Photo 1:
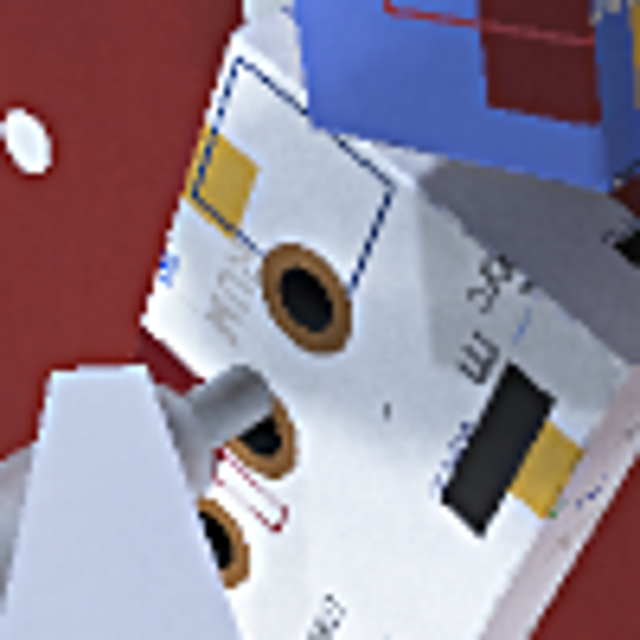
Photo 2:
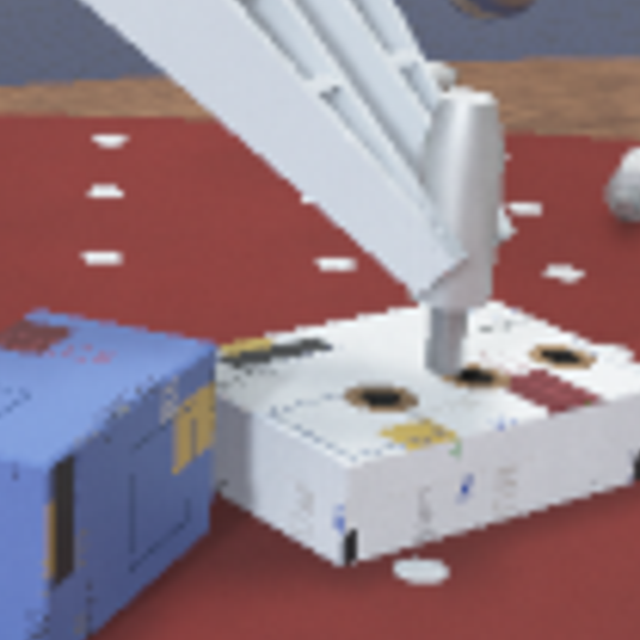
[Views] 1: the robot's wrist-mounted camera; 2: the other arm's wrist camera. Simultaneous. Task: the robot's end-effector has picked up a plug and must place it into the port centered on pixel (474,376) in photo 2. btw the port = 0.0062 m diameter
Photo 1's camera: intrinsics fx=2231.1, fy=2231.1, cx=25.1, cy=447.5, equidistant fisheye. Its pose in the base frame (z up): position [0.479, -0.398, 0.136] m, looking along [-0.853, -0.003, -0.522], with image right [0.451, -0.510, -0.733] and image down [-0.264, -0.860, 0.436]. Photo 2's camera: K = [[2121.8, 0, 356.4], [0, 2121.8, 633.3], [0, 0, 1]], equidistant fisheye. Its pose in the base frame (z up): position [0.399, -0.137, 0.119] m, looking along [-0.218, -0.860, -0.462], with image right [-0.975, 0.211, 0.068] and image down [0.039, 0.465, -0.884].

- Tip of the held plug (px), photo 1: (255, 388)
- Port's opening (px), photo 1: (255, 427)
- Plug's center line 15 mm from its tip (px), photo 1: (134, 461)
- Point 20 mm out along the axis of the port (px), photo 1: (98, 527)
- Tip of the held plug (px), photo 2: (443, 371)
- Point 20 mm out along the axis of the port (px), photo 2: (487, 242)
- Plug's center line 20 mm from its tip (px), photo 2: (455, 235)
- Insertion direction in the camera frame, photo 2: [-0.07, 0.88, 0.46]
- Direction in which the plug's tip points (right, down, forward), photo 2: [-0.07, 0.88, 0.47]
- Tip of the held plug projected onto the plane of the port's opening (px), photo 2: (441, 385)
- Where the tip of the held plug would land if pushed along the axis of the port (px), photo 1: (271, 378)
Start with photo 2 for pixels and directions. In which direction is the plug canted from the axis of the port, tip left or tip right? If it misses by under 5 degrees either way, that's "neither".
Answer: neither
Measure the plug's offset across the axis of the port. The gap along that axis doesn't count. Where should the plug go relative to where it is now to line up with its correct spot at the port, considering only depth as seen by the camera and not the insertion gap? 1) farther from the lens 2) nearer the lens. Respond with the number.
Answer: 1
